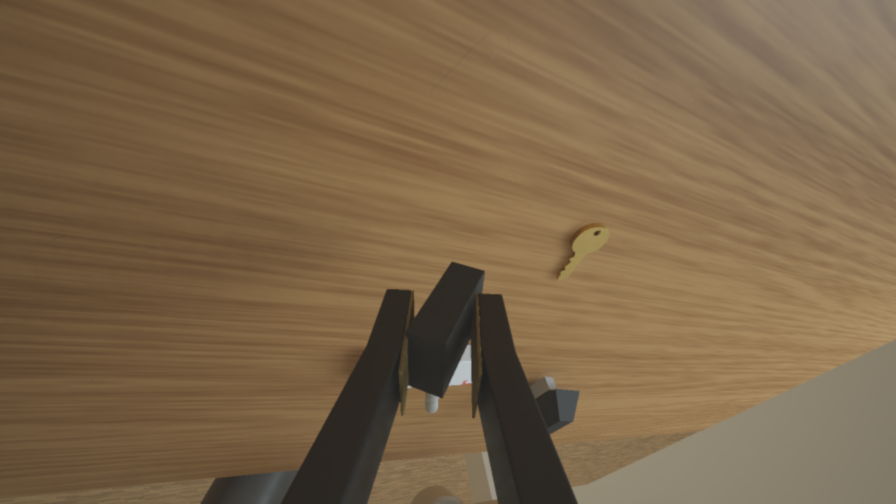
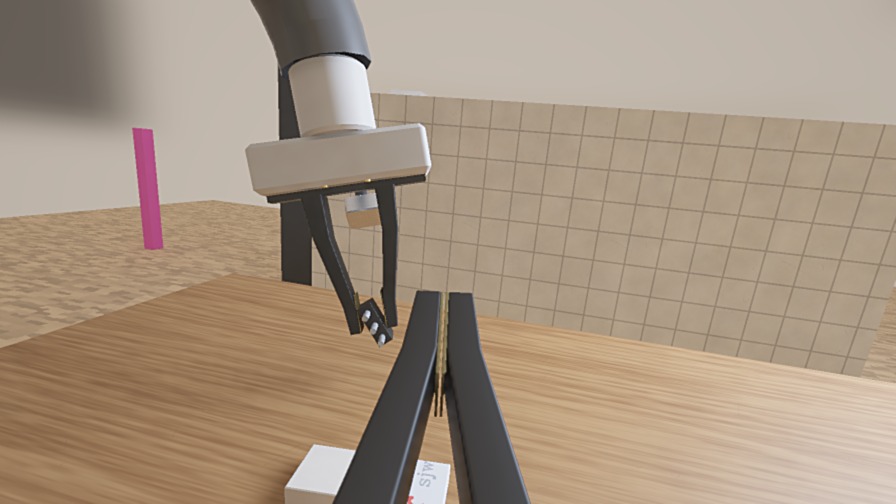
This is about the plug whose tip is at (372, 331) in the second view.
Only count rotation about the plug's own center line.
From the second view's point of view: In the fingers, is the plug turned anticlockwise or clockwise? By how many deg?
anticlockwise, 20.6°
